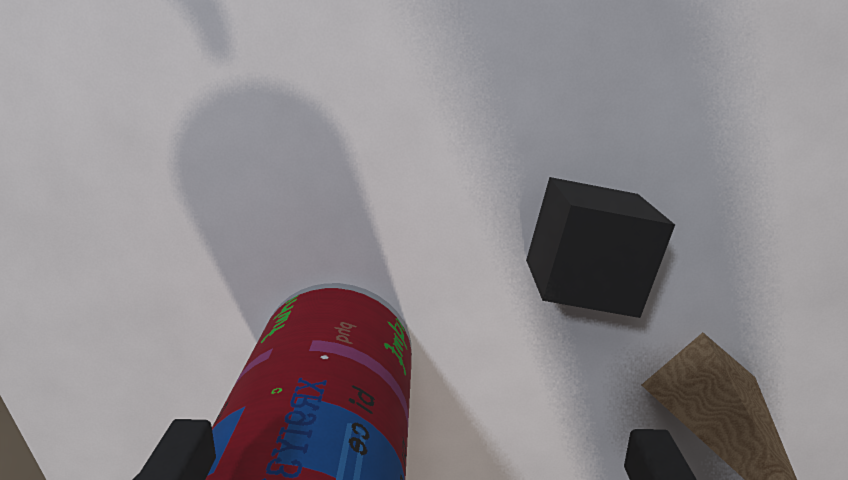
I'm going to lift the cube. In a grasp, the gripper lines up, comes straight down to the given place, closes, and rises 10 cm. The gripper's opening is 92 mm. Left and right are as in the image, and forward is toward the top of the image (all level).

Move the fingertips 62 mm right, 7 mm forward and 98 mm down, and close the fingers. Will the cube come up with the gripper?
Yes

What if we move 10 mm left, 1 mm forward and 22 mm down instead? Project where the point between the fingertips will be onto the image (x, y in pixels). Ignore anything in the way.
[381, 382]

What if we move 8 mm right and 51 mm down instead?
[447, 327]
